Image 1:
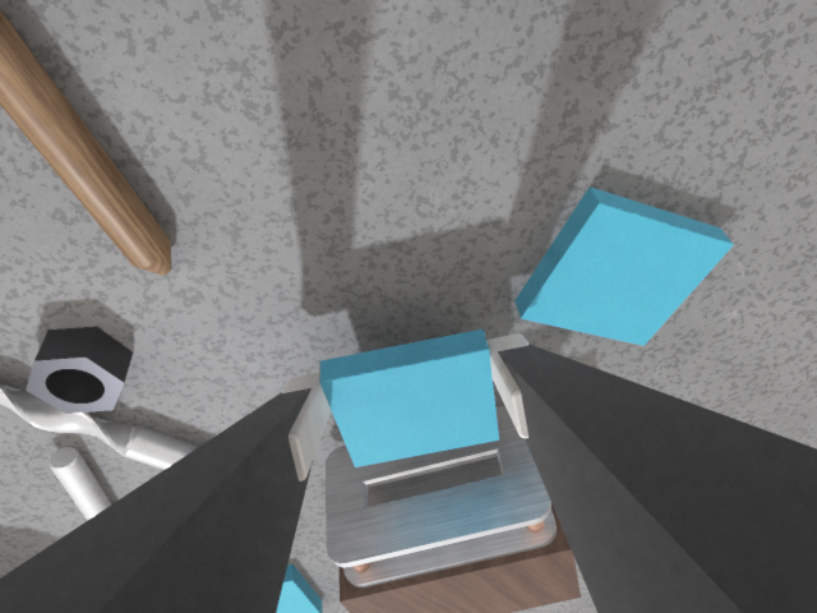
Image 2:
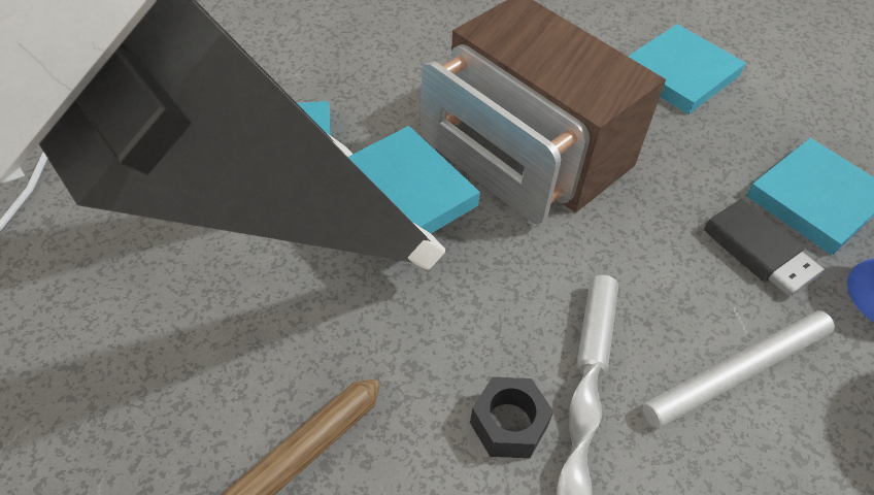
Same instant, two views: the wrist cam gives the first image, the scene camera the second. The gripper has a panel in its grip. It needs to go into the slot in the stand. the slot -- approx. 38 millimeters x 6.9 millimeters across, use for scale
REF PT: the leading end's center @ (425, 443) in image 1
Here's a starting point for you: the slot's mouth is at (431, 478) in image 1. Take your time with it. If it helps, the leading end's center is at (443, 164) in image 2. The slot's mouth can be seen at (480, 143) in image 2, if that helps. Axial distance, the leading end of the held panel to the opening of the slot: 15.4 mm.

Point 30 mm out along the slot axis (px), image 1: (403, 416)
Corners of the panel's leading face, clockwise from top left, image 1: (354, 446), (494, 419), (499, 440), (355, 467)
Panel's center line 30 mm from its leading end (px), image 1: (406, 369)
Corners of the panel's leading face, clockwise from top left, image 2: (409, 125), (480, 191), (478, 205), (409, 139)
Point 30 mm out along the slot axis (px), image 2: (414, 187)
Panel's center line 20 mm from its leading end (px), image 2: (394, 191)
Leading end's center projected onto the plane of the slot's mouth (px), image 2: (475, 142)
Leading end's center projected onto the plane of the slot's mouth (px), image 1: (438, 473)
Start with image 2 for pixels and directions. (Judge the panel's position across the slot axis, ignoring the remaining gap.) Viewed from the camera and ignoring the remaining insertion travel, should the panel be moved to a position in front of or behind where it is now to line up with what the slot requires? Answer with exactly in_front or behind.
in_front
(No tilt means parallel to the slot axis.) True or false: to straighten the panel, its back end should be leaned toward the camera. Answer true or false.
true
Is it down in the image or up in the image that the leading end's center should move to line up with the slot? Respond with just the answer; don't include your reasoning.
Down
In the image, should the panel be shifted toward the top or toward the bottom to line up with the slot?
Toward the bottom
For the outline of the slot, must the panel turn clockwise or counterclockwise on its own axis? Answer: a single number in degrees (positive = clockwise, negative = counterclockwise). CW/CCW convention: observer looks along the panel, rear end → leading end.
0.0
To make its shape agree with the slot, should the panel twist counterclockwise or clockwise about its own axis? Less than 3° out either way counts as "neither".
neither
